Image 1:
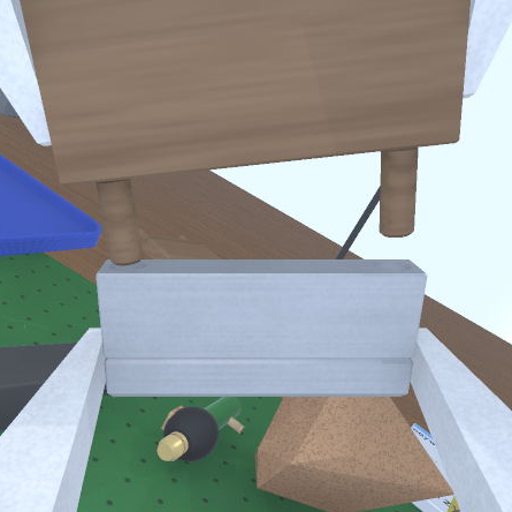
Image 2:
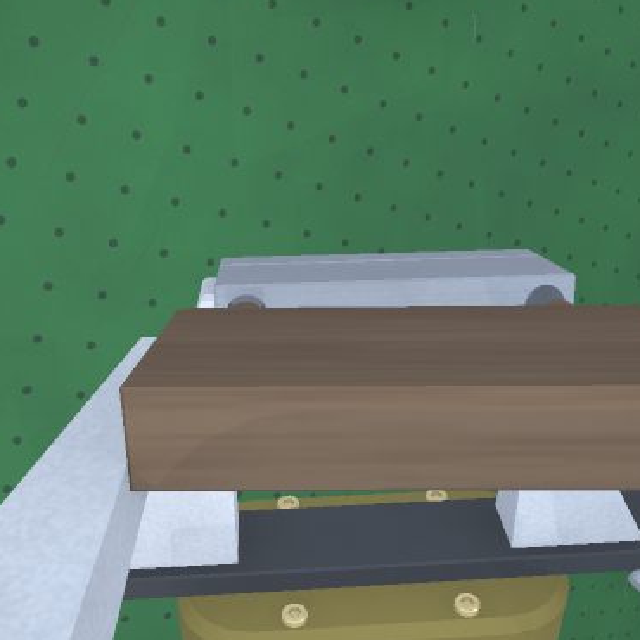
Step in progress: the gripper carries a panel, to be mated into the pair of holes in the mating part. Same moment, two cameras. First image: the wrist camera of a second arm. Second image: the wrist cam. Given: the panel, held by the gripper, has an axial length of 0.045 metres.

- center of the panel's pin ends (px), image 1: [260, 248]
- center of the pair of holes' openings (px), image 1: [259, 265]
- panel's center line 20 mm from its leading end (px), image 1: [251, 122]
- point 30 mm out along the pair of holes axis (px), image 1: [266, 73]
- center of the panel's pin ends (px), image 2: [401, 317]
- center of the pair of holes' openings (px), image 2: [397, 310]
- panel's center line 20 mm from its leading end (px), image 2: [410, 360]
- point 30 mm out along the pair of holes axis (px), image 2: [438, 371]
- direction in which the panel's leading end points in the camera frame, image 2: [0.02, -0.33, 0.94]
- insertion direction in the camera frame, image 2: [-0.08, -0.31, 0.95]
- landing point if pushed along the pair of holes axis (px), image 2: [397, 312]
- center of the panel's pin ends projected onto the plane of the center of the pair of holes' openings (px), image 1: [260, 266]
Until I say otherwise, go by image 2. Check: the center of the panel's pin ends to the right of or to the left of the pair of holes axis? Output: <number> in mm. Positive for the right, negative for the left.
0.0
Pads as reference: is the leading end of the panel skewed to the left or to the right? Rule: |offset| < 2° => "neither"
neither
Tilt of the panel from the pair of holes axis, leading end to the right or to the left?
right
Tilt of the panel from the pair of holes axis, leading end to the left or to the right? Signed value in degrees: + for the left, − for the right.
-6
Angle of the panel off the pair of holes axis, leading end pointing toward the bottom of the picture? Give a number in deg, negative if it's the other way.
-1
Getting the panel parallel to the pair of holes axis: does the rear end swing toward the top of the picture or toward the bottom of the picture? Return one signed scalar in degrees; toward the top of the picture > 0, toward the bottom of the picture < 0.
1
